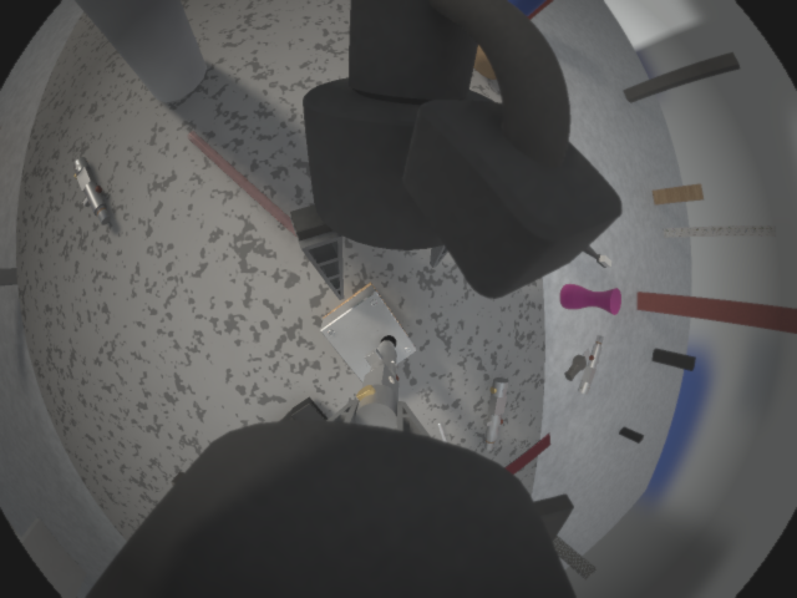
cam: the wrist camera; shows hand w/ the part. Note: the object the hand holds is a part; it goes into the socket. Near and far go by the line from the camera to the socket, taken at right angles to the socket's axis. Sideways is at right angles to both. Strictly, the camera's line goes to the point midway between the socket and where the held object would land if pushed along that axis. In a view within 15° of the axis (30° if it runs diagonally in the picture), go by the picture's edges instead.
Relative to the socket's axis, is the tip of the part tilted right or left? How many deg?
11 degrees right
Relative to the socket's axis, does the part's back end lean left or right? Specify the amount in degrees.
11 degrees left
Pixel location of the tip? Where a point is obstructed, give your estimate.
(386, 347)
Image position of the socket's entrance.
(388, 343)
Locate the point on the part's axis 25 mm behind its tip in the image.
(384, 362)
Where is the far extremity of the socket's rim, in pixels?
(391, 349)
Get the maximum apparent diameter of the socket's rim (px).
16
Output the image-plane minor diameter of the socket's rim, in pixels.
15
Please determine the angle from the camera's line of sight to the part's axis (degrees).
21
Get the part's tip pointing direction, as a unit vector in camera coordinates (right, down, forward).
[0.01, -0.18, 0.98]
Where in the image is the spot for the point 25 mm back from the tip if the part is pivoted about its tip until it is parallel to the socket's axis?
(393, 362)
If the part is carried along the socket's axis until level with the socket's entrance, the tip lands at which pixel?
(385, 345)
